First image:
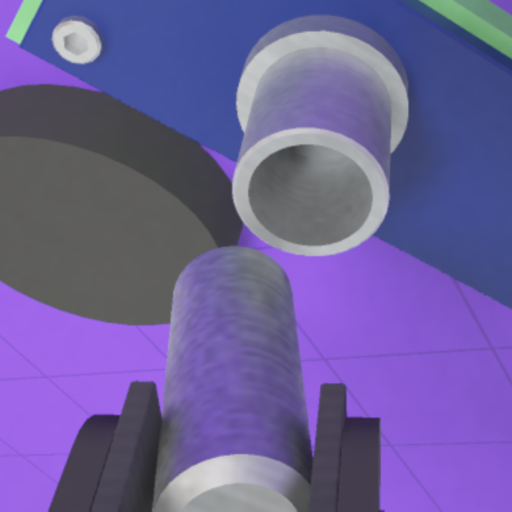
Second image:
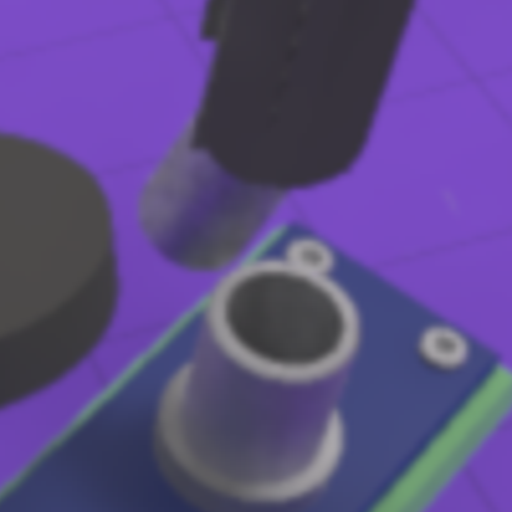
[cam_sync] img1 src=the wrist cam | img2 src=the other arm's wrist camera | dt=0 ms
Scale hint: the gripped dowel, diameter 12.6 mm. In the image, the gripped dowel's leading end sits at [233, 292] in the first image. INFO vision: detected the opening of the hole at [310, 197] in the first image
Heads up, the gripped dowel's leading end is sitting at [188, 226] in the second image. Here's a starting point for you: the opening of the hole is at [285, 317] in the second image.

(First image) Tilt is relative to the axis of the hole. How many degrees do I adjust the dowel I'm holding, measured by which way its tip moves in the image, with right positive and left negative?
6.7°

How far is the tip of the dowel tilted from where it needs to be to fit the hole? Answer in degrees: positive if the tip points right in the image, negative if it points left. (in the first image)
-6.7°

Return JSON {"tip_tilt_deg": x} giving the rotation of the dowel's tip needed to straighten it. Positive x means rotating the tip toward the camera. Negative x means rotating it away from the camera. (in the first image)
{"tip_tilt_deg": 13.4}

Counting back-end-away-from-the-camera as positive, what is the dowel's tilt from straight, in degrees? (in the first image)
-13.4 degrees

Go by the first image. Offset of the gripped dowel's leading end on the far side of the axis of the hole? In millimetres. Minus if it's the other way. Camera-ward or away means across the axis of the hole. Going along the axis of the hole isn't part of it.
13

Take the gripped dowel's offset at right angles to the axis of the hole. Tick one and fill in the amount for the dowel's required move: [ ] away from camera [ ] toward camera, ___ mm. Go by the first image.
Toward camera, 13 mm
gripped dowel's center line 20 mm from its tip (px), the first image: [234, 398]
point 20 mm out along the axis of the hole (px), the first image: [292, 328]
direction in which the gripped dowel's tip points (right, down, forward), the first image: [-0.17, -0.39, 0.91]
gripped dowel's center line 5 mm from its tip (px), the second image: [205, 202]
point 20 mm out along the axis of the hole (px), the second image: [326, 188]
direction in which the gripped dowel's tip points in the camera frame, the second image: [-0.40, 0.55, 0.73]
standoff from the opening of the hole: 2 mm
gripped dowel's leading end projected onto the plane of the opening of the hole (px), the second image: [184, 240]
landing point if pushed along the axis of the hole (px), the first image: [236, 279]
